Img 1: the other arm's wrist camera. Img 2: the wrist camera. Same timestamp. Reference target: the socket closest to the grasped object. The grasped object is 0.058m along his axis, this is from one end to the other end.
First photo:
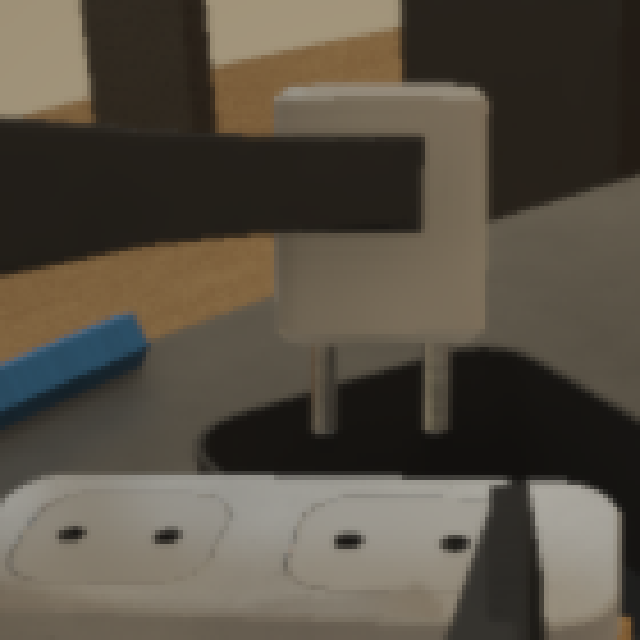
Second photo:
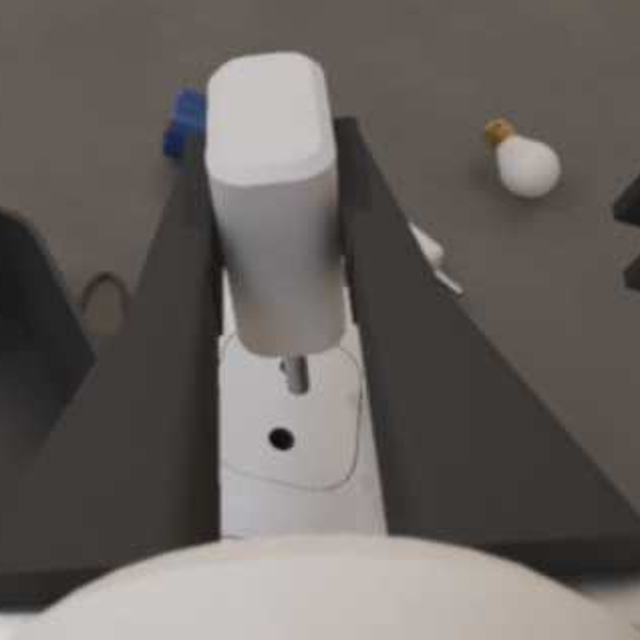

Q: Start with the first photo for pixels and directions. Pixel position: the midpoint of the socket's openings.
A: (401, 542)
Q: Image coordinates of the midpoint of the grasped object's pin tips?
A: (380, 432)
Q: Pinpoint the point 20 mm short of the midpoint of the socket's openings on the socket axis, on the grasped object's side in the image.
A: (395, 441)
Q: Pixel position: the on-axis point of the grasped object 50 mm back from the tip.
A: (380, 136)
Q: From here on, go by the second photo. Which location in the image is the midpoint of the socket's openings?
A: (287, 401)
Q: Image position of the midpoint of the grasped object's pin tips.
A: (295, 350)
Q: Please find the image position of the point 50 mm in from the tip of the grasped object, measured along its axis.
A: (271, 146)
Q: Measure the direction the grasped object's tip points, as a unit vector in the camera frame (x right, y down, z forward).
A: [0.14, 0.76, 0.63]
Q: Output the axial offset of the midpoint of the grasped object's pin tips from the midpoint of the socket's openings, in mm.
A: 20.7 mm
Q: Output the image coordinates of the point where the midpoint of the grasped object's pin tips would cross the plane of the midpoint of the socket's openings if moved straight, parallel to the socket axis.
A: (275, 410)
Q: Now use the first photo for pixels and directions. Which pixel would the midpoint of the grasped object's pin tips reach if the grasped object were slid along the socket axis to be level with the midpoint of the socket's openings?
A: (387, 535)
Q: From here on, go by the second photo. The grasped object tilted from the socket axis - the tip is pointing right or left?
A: right
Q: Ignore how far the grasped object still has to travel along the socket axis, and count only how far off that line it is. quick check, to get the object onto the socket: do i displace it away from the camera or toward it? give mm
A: away from the camera, 3.1 mm
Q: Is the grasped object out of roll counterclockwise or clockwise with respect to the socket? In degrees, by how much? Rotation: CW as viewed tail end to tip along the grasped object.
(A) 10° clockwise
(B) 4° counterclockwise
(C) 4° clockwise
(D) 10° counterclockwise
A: D
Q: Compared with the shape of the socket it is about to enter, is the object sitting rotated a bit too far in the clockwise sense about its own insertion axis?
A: No
